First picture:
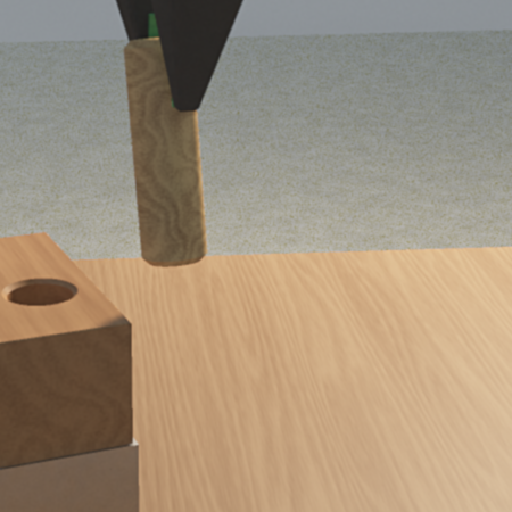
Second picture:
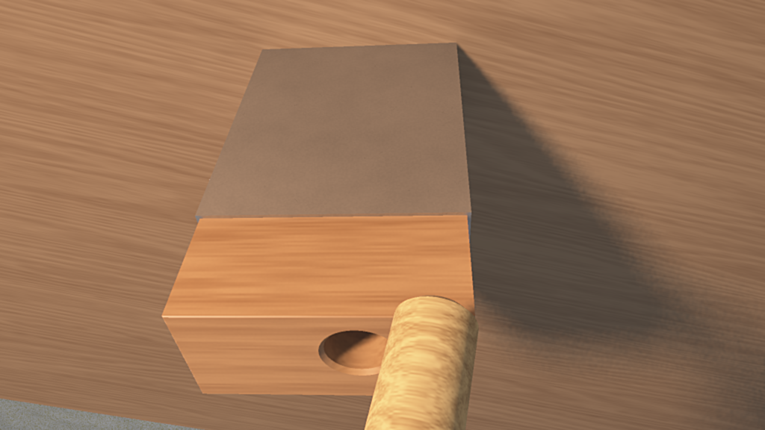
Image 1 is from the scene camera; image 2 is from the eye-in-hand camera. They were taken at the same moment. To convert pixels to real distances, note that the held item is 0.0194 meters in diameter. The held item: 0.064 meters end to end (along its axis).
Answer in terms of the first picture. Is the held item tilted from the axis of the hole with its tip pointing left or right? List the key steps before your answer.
Tip at (175, 261)
50 mm back along its center line: (161, 89)
If it were straight, that would be at (175, 92)
The difference has a component of 13.1 px left
At about 3.56 px/mm, that's 13.1 / 3.56 = 3.7 mm
Its rear end leans asin(3.7 / 50) = 4° that way, so its tip points right
Answer: Right
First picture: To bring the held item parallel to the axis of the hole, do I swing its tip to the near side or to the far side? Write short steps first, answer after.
If it were straight, the held item would be seen about 70° from end-on
It's seen about 79° from end-on
Its rear end leans 79 - 70 = 9° to the far side, so its tip points to the near side
Answer: Far side
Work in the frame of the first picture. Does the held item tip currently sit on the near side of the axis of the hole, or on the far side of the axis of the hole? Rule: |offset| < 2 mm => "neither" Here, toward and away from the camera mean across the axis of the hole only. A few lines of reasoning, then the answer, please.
The first picture: tip at (175, 261), hole at (39, 291)
The second picture: tip at (437, 316), hole at (358, 353)
Let g be the gap along the axis, d the offset away from the first picture's camera, and s the offset to the right in the first picture
s ≈ 40.5 mm
In the first picture it looks 7.3 mm out along the axis: 0.93 g + 0.37 d - 0.02 s = 7.3
In the second picture it looks 17.3 mm across the axis (right is positive): -0.98 d + 0.18 s = 17.3
Solving: g = 12.8 mm, d = -10.2 mm
Answer: Near side
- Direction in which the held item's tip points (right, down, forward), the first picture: [0.09, 0.97, 0.23]
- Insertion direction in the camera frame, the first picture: [0.02, 0.92, 0.39]
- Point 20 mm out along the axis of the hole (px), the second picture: (352, 418)
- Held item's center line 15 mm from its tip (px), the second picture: (426, 373)
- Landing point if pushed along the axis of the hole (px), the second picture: (436, 274)
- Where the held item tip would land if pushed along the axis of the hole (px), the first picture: (174, 301)
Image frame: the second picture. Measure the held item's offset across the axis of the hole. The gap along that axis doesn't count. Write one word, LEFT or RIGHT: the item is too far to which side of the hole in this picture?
RIGHT
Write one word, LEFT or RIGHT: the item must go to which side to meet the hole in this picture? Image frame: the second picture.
LEFT
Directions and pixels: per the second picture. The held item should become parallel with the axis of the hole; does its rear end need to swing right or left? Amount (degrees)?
10° right
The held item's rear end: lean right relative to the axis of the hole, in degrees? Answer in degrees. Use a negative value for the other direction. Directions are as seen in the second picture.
-10
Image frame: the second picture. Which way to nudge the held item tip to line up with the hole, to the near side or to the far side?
Far side
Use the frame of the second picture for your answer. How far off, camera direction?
36.7 mm too close to the camera.
